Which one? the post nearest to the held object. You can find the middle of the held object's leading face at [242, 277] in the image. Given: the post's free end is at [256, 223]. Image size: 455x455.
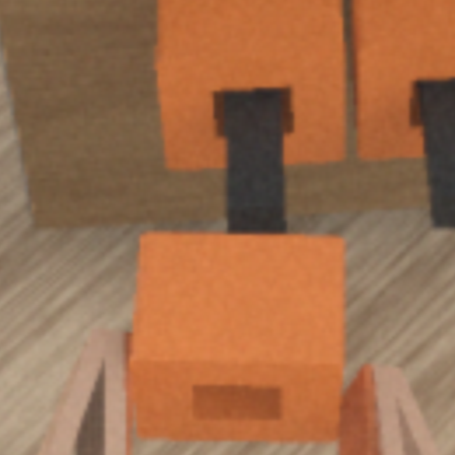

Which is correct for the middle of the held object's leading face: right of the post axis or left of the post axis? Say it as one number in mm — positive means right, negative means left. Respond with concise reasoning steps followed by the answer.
Leading end at [242, 277], post at [256, 223]
Gap along the axis ≈ 8.3 mm
Pushed straight on, it lands at [241, 224]
Its miss has a component of 15.0 px left
Scale that way ≈ 6.97 px/mm
Offset = 15.0 / 6.97 = 2.2 mm
Final answer: -2.2

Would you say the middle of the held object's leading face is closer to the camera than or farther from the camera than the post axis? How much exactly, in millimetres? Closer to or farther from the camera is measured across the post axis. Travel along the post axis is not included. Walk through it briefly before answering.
Leading end at [242, 277], post at [256, 223]
Gap along the axis ≈ 8.3 mm
Pushed straight on, it lands at [241, 224]
Its miss has a component of 0.5 px farther from the camera
Scale that way ≈ 3.93 px/mm
Offset = 0.5 / 3.93 = 0.1 mm
Final answer: 0.1 mm farther

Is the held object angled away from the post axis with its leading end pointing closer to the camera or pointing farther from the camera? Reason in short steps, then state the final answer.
If it were straight, the held object would be seen about 59° from end-on
It's seen about 66° from end-on
Its back end leans 66 - 59 = 7° farther from the camera, so its leading end points closer to the camera
Final answer: closer

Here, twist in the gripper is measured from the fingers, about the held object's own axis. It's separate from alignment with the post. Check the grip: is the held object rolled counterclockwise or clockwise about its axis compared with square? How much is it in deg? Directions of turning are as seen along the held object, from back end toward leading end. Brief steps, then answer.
Across its leading end, its midline runs from [143, 275] to [341, 279]
Square in the fingers, that would run from [147, 261] to [335, 292]
So it's rolled about 19° counterclockwise
Final answer: 19° counterclockwise

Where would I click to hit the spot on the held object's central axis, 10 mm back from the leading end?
[239, 347]

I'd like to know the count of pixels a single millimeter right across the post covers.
7.0

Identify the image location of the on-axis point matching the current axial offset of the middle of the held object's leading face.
[258, 276]
